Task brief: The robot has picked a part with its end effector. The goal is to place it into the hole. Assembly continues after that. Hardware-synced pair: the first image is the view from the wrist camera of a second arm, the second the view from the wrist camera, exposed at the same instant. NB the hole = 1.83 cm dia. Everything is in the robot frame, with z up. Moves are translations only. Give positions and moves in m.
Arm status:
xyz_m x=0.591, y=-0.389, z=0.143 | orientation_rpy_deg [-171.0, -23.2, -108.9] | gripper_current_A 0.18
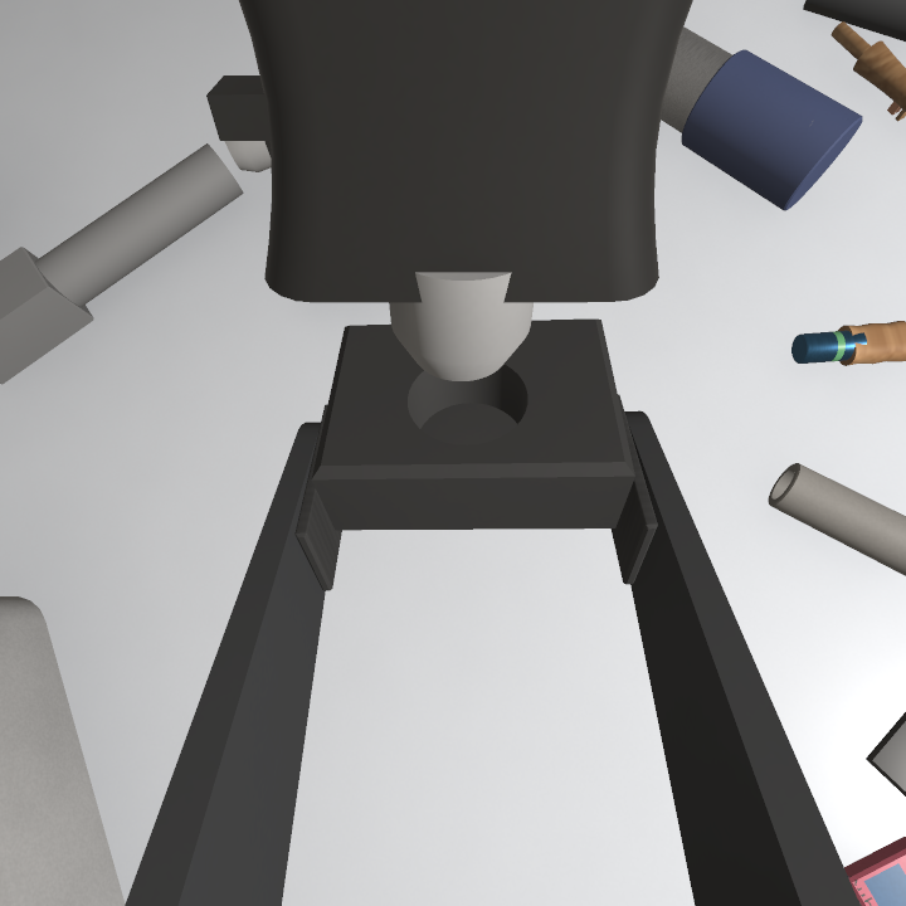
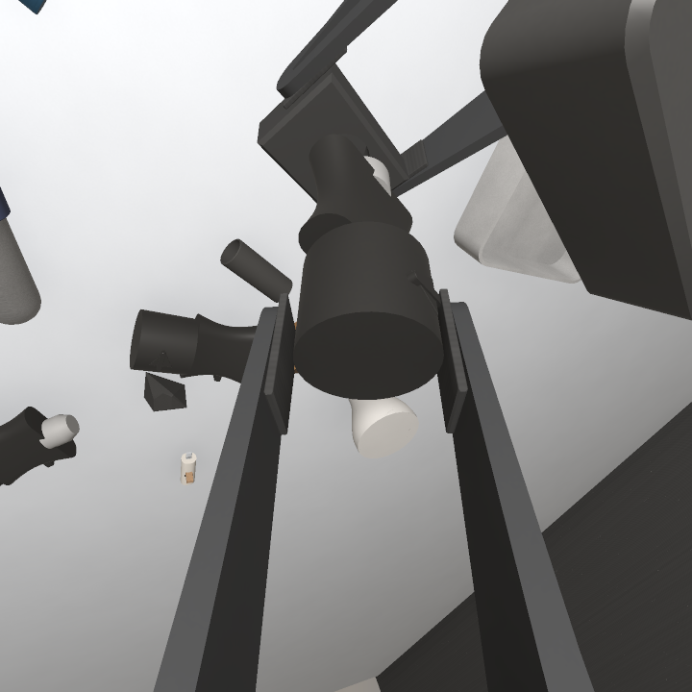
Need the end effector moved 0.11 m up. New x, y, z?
x=0.591, y=-0.389, z=0.253

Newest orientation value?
[-171.0, -23.2, -108.9]
